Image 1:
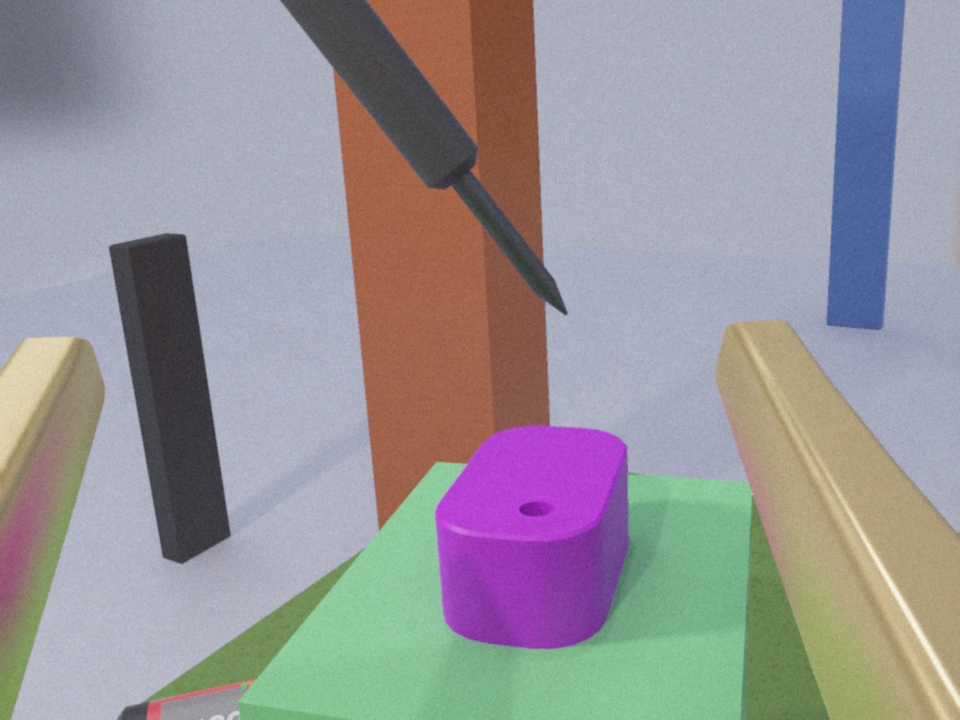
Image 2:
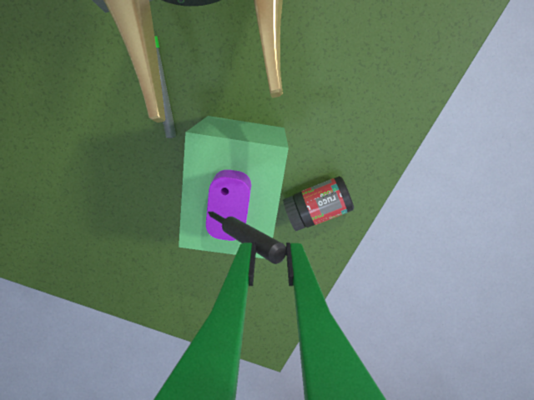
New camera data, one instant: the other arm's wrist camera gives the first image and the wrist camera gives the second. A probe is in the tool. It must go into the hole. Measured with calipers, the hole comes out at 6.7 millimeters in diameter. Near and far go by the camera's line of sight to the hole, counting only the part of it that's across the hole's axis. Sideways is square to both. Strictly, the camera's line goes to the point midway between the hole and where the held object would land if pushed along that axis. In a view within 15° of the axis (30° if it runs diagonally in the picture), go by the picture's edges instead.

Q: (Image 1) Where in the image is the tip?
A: (566, 314)
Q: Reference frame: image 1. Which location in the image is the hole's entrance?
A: (536, 508)
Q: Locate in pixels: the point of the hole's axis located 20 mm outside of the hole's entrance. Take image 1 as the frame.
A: (531, 411)
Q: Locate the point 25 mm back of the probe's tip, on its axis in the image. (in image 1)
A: (482, 206)
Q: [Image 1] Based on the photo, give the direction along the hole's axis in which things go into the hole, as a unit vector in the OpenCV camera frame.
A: [0.06, 0.96, 0.29]
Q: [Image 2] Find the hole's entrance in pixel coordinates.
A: (224, 191)
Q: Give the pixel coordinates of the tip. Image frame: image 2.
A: (208, 211)
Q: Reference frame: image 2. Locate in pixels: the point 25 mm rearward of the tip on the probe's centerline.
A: (223, 221)
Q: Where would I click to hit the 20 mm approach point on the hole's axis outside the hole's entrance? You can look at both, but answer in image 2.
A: (221, 200)
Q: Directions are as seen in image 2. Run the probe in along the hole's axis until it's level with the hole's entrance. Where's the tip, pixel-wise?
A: (216, 193)
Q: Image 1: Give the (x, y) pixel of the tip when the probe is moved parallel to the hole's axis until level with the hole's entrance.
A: (573, 504)
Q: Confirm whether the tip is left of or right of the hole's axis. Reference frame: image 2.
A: left
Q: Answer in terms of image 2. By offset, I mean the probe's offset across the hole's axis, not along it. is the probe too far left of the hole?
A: yes
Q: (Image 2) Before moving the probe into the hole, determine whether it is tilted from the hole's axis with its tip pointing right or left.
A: left
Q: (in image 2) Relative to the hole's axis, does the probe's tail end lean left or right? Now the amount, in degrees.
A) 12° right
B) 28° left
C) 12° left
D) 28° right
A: D
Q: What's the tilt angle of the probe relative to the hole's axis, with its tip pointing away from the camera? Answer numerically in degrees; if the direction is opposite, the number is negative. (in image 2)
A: 20
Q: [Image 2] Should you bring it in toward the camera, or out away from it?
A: In toward the camera
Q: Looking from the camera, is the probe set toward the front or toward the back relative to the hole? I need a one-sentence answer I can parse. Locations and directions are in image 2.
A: It is set toward the back.
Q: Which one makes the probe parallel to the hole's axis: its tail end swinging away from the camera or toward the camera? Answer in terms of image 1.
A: away
